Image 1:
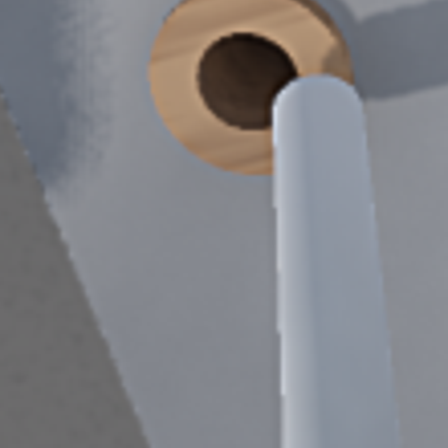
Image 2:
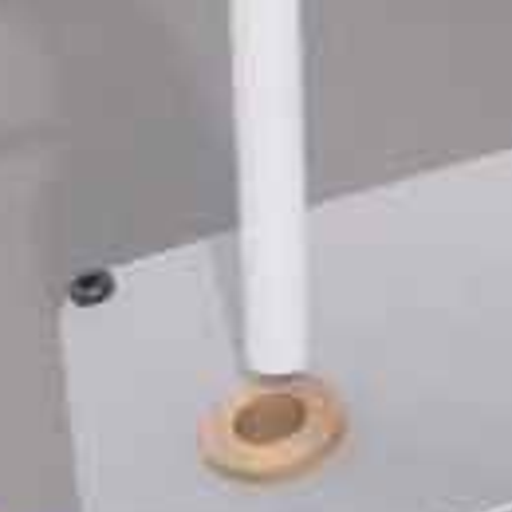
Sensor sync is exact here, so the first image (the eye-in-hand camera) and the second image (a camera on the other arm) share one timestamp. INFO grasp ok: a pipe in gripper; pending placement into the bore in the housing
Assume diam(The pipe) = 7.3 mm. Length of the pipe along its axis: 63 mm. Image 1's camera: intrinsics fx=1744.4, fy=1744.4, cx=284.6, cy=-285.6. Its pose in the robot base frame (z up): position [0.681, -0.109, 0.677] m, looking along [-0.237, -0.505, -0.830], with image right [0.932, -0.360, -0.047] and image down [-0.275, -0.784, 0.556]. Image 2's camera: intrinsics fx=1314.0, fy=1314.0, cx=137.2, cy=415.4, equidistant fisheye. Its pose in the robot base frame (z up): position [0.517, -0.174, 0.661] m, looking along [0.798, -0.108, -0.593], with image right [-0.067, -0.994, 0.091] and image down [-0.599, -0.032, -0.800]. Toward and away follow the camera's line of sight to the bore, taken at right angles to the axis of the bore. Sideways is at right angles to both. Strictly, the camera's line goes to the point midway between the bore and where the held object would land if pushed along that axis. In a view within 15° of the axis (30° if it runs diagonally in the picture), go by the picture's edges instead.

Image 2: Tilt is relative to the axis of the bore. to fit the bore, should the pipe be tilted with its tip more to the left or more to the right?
right
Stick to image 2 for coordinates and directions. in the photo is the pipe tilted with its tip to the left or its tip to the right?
left
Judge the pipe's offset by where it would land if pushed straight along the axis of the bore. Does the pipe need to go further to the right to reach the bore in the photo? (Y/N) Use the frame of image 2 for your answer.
N
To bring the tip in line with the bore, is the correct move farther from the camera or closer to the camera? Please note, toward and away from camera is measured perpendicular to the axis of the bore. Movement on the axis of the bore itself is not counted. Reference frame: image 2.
closer
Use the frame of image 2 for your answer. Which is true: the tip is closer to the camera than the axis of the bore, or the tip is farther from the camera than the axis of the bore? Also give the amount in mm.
farther, 6 mm
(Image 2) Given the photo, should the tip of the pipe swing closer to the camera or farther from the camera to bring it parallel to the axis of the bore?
farther
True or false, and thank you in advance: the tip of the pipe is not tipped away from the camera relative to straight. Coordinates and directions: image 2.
True
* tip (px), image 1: (318, 112)
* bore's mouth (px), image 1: (248, 82)
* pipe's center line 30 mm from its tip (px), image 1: (338, 388)
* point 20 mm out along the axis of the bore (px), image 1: (190, 201)
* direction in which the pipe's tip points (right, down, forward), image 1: [-0.03, -0.39, 0.92]
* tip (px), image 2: (276, 359)
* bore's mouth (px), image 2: (269, 418)
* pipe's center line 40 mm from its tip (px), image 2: (265, 21)
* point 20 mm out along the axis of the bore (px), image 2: (227, 277)
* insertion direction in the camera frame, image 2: [0.28, 0.75, 0.60]
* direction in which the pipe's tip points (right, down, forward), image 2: [0.07, 0.87, 0.49]
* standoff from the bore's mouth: 3 mm
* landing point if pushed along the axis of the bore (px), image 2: (283, 382)
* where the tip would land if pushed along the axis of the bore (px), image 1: (325, 94)
